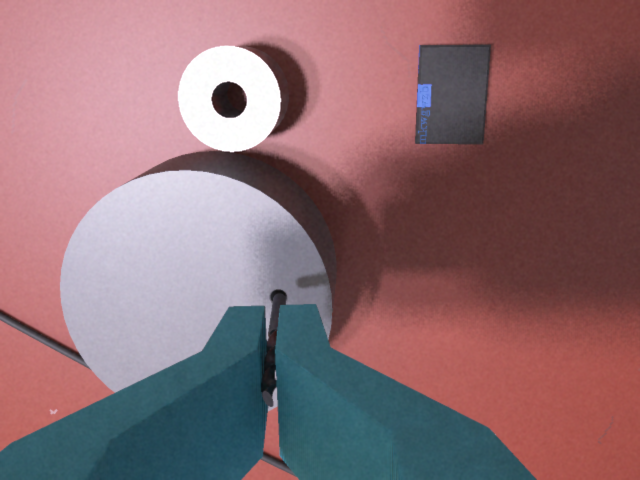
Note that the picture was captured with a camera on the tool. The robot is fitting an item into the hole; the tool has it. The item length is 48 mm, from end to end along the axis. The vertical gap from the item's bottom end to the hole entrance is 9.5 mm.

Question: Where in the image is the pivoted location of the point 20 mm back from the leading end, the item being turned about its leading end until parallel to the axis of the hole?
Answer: [267, 336]
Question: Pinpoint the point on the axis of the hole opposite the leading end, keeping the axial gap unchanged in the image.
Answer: [273, 312]
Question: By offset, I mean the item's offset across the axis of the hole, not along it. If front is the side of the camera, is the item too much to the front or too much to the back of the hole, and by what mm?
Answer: Too much to the front, 3.9 mm.
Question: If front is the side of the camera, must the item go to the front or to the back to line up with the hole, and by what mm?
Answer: To the back, 3.9 mm.
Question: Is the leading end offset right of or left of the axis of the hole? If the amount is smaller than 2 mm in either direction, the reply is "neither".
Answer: neither
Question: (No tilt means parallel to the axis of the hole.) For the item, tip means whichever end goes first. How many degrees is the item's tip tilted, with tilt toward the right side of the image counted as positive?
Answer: -4°
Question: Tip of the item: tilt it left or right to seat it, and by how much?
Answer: Right by 4°
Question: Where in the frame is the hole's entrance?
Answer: [278, 297]
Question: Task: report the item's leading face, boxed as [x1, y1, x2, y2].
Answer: [273, 293, 286, 305]
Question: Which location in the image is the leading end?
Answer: [279, 299]
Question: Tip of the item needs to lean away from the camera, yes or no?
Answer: No
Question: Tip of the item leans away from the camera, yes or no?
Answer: Yes
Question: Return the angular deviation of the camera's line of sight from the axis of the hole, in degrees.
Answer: 24
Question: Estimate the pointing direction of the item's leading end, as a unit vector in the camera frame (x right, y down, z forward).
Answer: [-0.02, -0.25, 0.97]
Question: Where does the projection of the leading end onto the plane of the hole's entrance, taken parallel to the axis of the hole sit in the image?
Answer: [284, 284]
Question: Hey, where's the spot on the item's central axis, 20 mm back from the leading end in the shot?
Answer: [275, 332]
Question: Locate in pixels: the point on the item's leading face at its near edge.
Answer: [281, 293]
